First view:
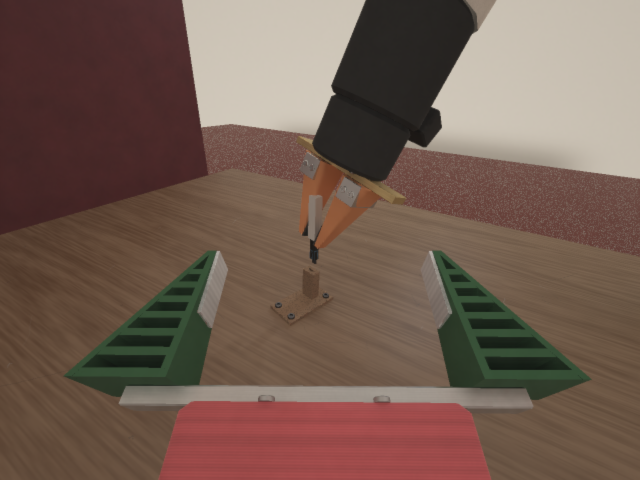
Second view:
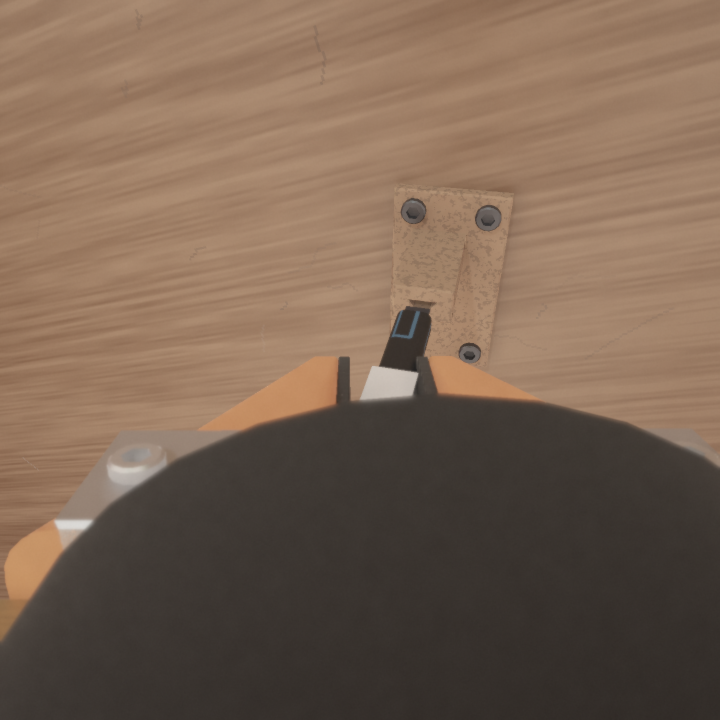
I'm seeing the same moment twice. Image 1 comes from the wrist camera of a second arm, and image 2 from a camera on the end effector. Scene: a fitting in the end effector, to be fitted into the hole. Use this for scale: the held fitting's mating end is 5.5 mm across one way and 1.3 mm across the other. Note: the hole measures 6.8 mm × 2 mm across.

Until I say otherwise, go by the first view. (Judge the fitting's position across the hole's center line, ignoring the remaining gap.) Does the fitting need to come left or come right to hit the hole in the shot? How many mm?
Left, 2 mm

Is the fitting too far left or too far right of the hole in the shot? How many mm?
Right, 2 mm

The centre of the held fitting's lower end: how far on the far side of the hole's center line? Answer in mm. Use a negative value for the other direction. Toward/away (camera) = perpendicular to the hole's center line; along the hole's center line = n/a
2

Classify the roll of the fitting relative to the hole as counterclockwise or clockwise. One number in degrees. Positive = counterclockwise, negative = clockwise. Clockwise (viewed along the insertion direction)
0

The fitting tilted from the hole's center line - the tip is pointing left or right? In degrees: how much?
right, 1°

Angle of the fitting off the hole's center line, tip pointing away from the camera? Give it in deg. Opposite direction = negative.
-1
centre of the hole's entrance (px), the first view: [311, 270]
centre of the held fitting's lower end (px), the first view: [313, 262]
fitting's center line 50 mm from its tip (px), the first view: [315, 214]
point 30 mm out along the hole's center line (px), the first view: [312, 242]
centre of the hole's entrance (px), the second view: [422, 305]
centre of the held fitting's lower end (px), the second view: [418, 309]
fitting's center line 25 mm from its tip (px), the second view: [396, 379]
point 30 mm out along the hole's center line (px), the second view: [399, 386]
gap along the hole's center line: 7 mm
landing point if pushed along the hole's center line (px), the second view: [422, 293]
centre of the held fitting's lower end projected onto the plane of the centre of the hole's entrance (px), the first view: [313, 268]
